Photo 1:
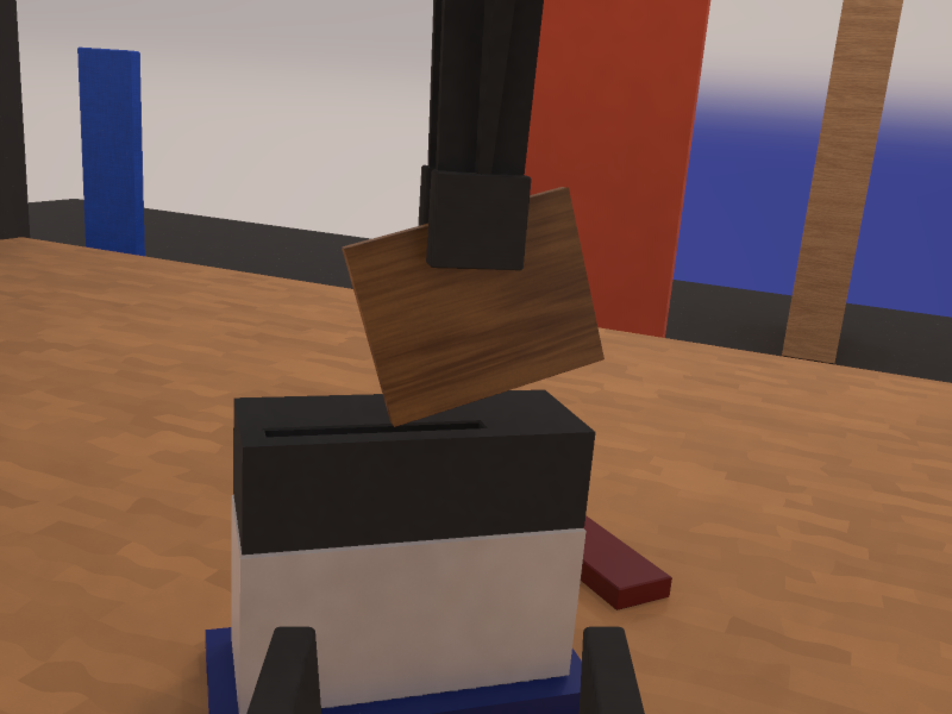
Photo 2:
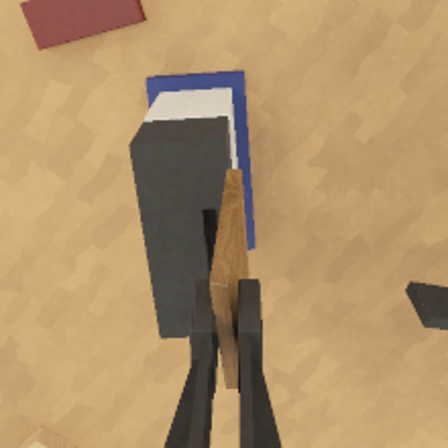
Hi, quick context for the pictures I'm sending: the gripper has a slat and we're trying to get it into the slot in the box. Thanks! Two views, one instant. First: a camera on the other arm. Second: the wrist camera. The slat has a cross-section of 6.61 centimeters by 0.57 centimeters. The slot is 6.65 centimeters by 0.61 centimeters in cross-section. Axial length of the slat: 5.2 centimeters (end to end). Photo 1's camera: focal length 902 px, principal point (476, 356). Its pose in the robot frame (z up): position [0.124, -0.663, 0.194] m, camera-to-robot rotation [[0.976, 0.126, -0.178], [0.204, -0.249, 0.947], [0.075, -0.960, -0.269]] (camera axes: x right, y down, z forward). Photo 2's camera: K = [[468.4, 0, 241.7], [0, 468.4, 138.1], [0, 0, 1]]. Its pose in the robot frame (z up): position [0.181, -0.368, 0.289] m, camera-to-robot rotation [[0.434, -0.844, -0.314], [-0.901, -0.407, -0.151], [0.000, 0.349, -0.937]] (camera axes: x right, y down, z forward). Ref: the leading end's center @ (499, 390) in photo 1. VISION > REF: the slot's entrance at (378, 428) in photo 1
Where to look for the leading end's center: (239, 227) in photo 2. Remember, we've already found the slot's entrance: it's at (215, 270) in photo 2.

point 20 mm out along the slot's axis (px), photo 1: (381, 364)
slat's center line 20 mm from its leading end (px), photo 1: (483, 326)
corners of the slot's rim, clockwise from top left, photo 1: (264, 428), (479, 420), (485, 427), (266, 436)
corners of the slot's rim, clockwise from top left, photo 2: (202, 210), (215, 209), (226, 324), (214, 324)
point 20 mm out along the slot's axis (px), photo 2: (212, 297)
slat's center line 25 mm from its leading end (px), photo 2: (234, 276)
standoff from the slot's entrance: 15.8 mm
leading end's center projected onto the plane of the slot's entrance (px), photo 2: (239, 209)
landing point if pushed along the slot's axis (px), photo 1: (494, 440)
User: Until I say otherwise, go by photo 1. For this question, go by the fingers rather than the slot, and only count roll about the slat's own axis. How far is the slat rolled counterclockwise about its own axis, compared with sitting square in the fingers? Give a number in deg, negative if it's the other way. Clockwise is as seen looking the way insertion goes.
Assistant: 3
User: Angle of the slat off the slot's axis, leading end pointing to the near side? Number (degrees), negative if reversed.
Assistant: 1
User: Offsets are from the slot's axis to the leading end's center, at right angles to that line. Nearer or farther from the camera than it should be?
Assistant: nearer
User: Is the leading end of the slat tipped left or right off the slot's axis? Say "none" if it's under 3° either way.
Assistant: right
